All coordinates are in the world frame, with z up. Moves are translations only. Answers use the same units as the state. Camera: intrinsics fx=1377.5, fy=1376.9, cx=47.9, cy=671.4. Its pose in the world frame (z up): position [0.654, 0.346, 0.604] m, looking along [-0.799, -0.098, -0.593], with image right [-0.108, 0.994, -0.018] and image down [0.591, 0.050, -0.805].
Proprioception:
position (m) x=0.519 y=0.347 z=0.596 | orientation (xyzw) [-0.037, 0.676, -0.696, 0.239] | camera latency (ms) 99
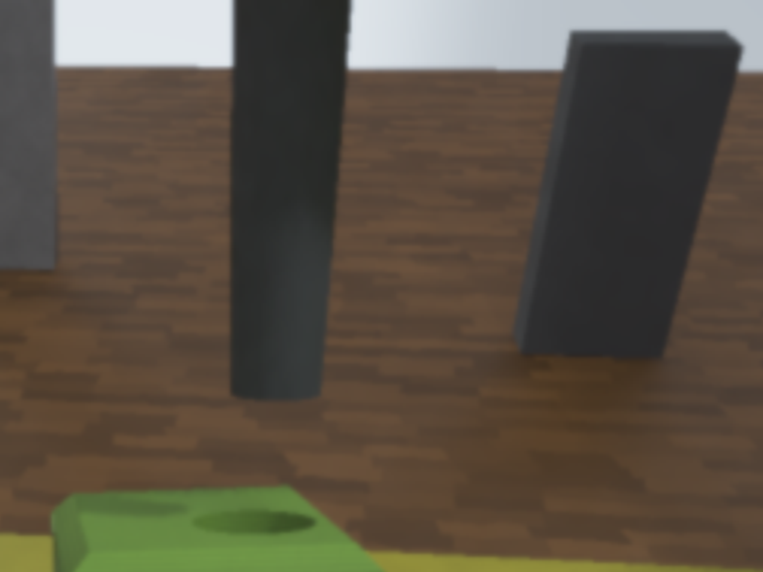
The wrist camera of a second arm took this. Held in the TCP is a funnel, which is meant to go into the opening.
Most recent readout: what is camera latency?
99 ms
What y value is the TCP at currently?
0.347 m
